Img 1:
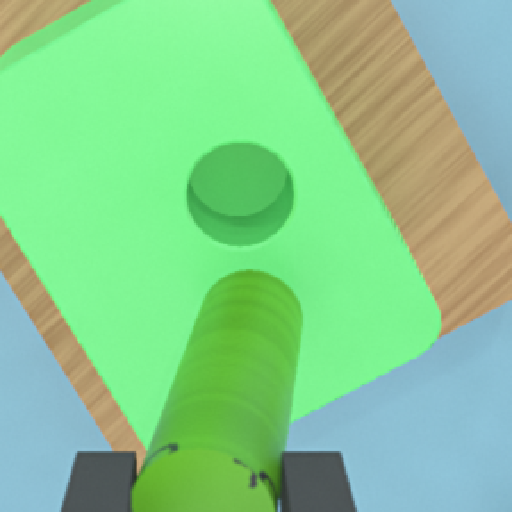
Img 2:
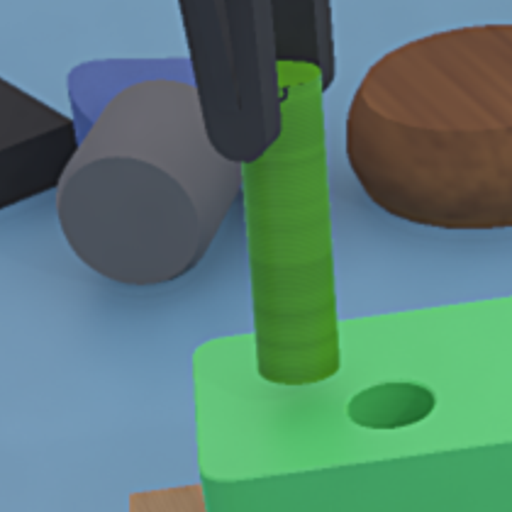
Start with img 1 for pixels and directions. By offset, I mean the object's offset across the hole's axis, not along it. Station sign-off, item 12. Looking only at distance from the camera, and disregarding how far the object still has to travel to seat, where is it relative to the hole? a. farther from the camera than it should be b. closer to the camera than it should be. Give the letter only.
a
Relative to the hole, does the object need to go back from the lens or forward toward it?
Forward toward the lens, 13.4 mm.
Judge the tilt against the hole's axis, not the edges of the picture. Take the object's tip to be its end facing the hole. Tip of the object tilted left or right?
Right
